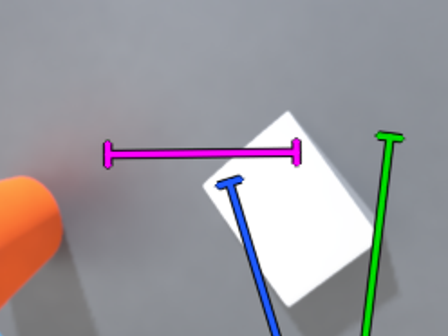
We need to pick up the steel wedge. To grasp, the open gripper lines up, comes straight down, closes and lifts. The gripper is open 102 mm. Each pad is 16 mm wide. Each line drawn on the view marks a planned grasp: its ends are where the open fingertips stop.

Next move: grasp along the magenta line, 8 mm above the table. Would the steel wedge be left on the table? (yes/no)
yes
